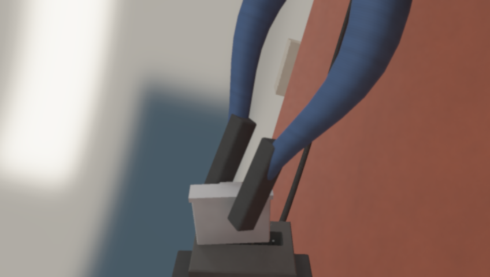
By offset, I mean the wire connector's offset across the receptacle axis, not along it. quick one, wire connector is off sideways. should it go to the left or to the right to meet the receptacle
to the right
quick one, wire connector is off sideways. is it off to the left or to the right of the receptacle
to the left
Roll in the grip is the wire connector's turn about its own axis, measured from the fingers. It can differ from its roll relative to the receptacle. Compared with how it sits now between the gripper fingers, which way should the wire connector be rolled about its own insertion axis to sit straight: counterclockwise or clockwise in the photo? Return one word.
counterclockwise
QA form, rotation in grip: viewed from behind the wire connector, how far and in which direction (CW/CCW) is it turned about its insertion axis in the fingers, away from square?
29.8° CW
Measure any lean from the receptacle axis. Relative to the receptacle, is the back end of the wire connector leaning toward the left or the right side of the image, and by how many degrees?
Toward the left side, 2.1 degrees
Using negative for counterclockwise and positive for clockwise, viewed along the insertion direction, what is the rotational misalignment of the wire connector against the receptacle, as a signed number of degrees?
-3.3°
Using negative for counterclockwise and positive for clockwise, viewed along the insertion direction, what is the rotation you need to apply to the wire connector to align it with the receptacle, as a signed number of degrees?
+3.3°
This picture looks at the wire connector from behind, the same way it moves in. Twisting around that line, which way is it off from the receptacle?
Counterclockwise.
